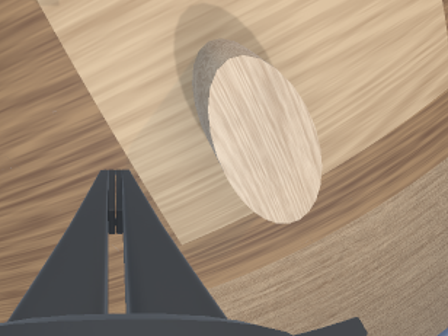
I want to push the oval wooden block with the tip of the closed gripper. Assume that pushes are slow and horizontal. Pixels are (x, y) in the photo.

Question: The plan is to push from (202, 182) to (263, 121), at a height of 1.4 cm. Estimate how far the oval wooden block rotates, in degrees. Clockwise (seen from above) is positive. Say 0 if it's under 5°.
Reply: 0
